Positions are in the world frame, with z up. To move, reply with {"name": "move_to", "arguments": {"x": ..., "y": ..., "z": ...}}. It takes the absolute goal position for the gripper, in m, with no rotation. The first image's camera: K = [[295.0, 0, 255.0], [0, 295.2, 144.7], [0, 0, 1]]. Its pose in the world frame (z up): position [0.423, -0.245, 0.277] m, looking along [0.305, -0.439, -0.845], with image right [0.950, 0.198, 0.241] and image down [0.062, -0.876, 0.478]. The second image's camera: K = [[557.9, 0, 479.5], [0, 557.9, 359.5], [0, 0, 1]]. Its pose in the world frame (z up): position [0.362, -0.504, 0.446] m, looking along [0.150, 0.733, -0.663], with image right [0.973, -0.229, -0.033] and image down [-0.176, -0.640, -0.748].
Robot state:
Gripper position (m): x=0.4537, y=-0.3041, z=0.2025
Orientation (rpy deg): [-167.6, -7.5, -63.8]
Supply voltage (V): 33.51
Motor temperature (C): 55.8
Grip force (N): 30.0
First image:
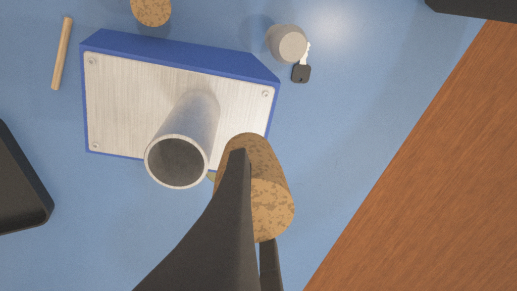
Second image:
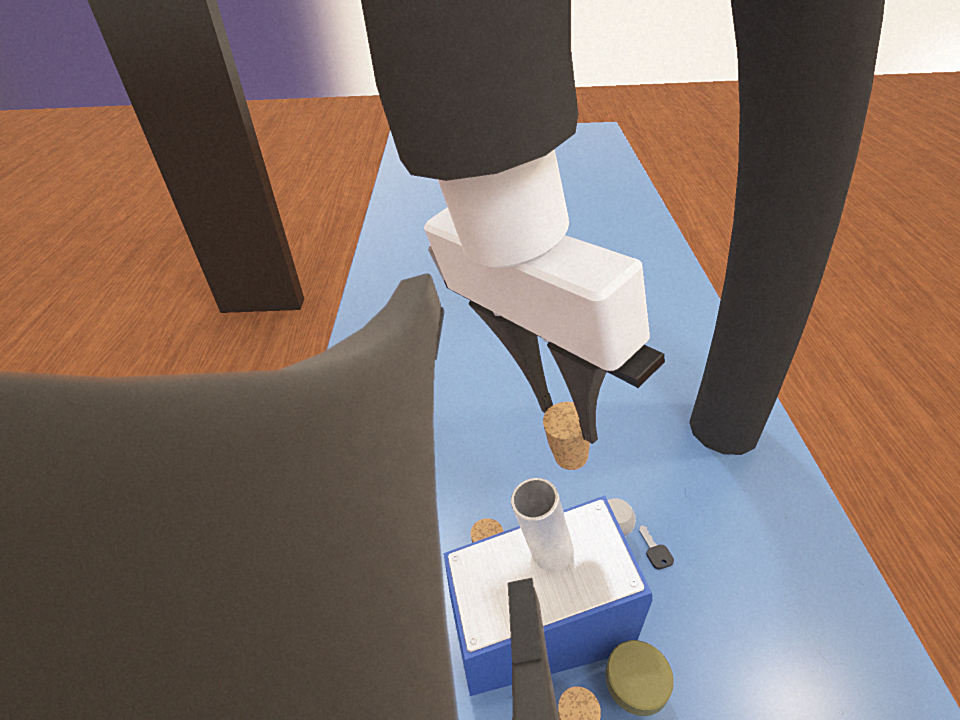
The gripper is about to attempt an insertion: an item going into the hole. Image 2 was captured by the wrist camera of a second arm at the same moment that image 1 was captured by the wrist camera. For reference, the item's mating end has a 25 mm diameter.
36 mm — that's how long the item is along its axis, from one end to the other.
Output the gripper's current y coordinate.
-0.3041
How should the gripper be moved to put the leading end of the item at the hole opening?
{"name": "move_to", "arguments": {"x": 0.4258, "y": -0.3188, "z": 0.1888}}
